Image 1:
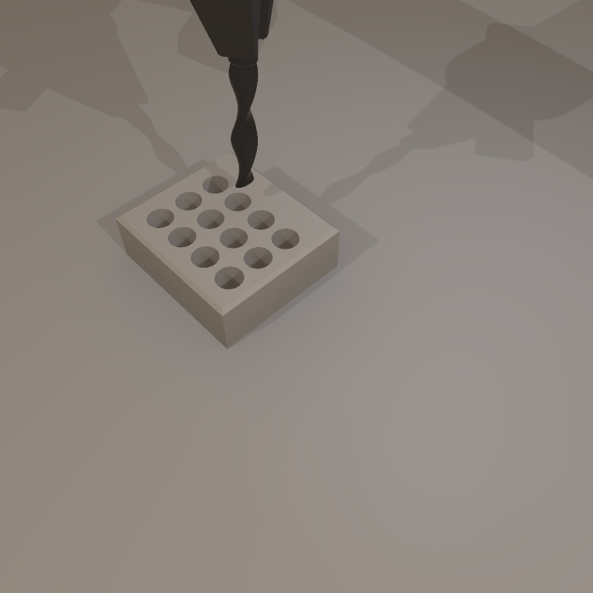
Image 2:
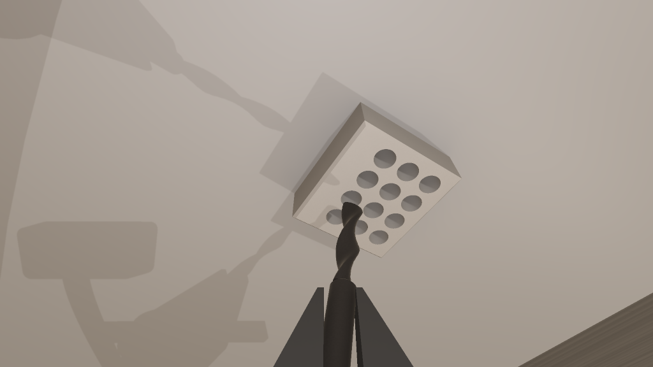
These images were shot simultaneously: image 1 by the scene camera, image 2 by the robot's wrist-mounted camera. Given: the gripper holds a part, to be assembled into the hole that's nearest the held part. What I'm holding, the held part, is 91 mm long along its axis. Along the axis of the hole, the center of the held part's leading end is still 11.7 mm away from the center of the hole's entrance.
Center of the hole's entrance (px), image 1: (237, 201)
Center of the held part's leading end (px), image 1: (244, 182)
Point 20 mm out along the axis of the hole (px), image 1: (234, 165)
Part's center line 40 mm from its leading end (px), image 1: (243, 89)
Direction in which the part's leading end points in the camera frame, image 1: [-0.05, 0.72, 0.70]
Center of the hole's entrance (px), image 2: (351, 199)
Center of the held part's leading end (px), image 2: (352, 207)
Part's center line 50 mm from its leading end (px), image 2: (343, 285)
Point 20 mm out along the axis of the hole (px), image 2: (354, 223)
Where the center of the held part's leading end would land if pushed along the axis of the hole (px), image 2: (351, 193)
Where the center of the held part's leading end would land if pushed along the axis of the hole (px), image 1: (246, 202)
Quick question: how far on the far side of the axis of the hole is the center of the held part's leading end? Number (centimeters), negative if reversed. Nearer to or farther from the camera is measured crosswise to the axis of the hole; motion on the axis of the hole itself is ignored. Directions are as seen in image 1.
-0.11
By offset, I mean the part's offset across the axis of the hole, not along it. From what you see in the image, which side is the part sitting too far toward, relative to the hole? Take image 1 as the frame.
The right
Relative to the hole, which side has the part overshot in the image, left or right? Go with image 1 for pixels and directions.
Right
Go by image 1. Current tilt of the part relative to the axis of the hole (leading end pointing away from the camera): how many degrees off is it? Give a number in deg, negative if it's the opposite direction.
-8
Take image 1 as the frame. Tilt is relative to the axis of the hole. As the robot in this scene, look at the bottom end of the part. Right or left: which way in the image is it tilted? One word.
left
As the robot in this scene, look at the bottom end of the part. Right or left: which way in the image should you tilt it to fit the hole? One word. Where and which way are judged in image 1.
right
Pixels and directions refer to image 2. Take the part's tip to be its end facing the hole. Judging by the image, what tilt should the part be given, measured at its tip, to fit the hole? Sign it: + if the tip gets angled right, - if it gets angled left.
-8°
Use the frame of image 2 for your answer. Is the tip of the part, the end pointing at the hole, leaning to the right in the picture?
Yes
